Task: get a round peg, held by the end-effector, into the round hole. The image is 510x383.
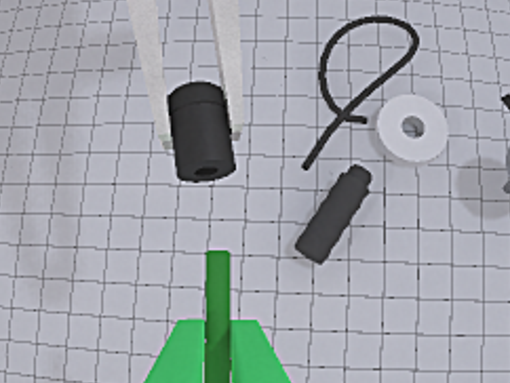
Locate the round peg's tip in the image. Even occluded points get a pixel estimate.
[217, 252]
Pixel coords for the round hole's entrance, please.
[206, 171]
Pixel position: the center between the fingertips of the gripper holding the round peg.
[217, 325]
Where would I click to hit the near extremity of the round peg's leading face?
[217, 249]
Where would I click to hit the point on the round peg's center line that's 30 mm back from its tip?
[217, 370]
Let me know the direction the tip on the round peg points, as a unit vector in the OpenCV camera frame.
[0.00, -0.98, 0.20]
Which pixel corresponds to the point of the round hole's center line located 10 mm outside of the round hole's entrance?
[211, 206]
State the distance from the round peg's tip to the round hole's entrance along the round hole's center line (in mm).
22 mm
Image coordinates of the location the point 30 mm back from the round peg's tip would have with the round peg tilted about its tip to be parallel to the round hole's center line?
[235, 369]
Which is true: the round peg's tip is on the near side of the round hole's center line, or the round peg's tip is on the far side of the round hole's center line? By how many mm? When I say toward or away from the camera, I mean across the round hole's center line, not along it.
0 mm
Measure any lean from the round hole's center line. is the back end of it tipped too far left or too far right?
left
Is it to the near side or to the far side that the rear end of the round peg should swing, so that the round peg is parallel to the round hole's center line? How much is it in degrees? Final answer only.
Near side, 1 degree
